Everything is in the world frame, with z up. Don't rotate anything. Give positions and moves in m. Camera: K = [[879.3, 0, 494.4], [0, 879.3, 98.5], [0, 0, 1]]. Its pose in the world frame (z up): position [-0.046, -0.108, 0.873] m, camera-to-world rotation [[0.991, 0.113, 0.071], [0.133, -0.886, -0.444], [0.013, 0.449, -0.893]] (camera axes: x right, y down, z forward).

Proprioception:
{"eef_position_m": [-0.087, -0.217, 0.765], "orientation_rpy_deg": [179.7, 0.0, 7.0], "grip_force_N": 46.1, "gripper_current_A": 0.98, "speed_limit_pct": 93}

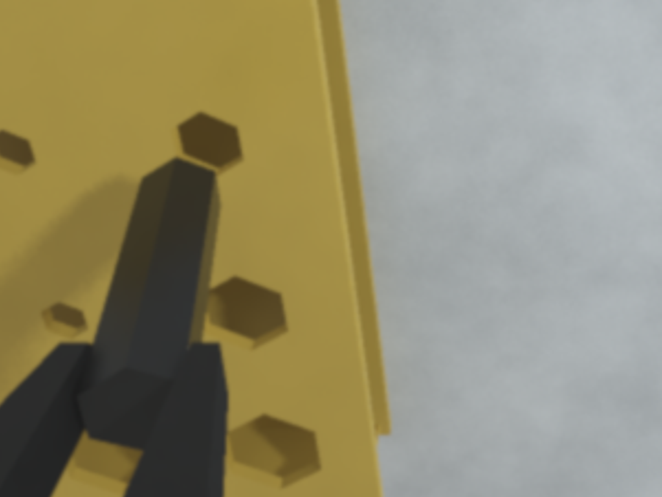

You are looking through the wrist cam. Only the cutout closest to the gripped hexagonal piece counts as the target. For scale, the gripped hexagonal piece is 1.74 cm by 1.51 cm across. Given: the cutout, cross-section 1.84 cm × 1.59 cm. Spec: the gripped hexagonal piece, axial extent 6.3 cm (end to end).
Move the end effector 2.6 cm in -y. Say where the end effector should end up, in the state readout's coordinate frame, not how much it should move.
[-0.087, -0.243, 0.765]

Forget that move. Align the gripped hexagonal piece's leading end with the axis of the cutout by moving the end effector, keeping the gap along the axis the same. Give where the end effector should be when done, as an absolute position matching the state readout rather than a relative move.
[-0.088, -0.219, 0.765]
